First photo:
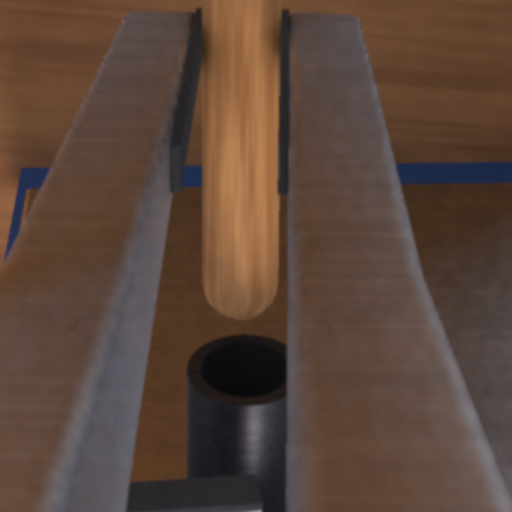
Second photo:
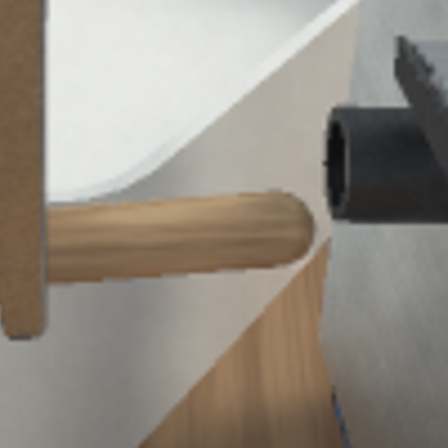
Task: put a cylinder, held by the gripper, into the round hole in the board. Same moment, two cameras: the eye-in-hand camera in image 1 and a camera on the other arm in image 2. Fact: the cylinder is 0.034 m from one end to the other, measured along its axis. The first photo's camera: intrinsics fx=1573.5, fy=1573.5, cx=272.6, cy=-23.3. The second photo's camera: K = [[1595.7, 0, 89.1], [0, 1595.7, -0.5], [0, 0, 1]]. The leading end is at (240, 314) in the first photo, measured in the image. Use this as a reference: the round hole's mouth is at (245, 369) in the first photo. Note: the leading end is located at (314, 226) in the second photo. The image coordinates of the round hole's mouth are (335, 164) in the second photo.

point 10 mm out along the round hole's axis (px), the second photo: (231, 162)
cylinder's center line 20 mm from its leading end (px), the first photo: (241, 124)
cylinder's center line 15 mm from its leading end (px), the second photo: (159, 238)
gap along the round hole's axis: 1.4 mm
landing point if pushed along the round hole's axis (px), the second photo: (328, 226)
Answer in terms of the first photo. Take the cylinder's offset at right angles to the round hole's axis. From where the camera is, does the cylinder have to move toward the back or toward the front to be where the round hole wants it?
front
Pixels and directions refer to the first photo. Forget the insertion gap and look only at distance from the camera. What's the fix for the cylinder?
Move it toward the camera.
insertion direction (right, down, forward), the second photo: [1.00, 0.02, 0.06]
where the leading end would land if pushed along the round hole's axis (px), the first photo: (240, 326)
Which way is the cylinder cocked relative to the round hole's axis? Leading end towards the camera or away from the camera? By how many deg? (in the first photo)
6° towards
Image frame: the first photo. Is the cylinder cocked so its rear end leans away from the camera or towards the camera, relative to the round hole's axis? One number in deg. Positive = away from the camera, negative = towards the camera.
6
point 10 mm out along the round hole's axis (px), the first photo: (246, 278)
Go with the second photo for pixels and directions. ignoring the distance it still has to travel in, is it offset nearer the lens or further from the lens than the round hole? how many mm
further from the lens, 3.3 mm
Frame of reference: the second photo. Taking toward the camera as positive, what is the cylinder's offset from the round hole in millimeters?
-3.3 mm
